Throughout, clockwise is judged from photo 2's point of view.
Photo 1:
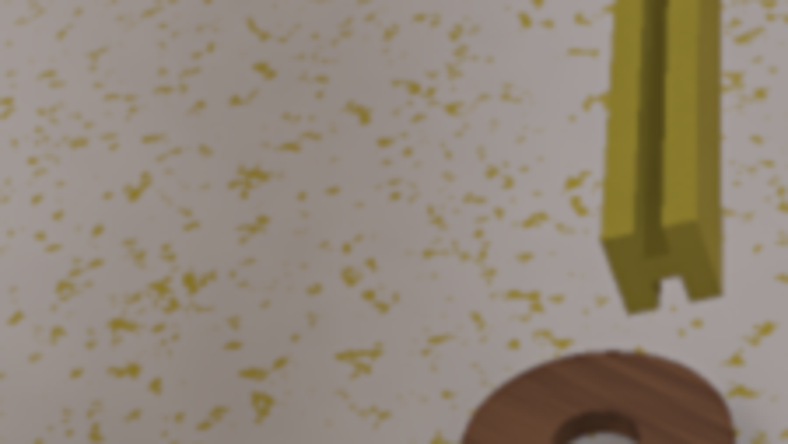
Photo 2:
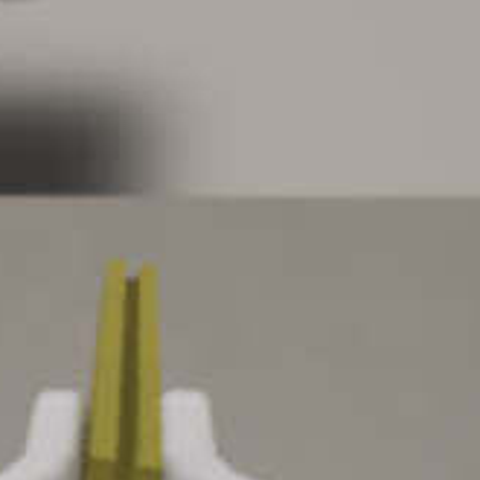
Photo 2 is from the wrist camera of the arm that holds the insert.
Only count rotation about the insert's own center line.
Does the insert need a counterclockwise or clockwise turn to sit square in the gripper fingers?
Counterclockwise
